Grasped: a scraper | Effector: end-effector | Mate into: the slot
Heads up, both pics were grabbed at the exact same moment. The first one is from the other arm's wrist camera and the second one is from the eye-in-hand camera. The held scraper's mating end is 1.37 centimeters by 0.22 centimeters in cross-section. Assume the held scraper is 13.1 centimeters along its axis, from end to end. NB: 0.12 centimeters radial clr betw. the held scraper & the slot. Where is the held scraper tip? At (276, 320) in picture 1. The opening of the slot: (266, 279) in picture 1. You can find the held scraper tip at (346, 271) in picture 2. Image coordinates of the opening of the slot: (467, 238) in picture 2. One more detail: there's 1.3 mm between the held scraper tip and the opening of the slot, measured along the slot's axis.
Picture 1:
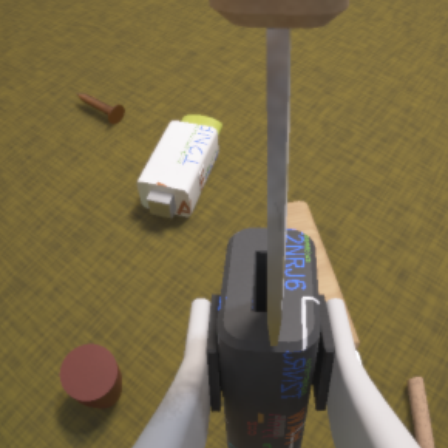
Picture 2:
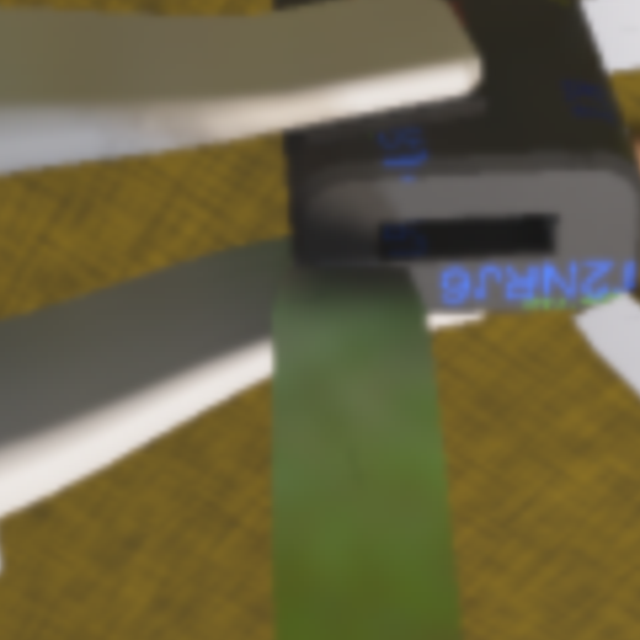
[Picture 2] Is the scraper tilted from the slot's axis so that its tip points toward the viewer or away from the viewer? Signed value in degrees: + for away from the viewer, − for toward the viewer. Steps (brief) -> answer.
If it were straight, the scraper would be seen about 37° from end-on
It's seen about 36° from end-on
Its rear end leans 37 - 36 = 1° toward the viewer, so its tip points away from the viewer
Answer: 1
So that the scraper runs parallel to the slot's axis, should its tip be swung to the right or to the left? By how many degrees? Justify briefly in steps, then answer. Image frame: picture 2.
Tip at (346, 271)
30 mm back along its center line: (360, 495)
If it were straight, that would be at (370, 498)
The difference has a component of 10.1 px to the left
At about 12.64 px/mm, that's 10.1 / 12.64 = 0.8 mm
Its rear end leans asin(0.8 / 30) = 2° that way, so its tip points to the right
Answer: 2° left
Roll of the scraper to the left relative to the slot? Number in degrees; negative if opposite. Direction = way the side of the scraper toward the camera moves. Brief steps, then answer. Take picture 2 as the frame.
Across its tip, its midline runs from (286, 272) to (407, 270)
Matched to the slot, that would run from (286, 274) to (407, 268)
So it's rolled about 2° to the right
Answer: -2
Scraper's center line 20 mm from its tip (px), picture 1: (278, 229)
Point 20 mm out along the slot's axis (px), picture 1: (268, 190)
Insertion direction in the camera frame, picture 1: [0.01, 0.74, 0.67]
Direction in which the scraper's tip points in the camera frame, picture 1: [0.03, 0.72, 0.69]
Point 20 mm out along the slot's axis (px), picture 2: (495, 379)
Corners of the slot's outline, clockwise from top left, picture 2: (379, 223), (556, 214), (554, 254), (380, 263)
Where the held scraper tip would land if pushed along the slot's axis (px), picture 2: (345, 263)
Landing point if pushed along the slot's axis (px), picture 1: (275, 324)
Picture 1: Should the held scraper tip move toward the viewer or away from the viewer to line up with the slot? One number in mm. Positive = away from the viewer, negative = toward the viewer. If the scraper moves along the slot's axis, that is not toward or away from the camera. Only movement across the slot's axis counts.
11.2
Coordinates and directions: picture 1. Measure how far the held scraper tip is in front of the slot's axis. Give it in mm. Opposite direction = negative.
11.2
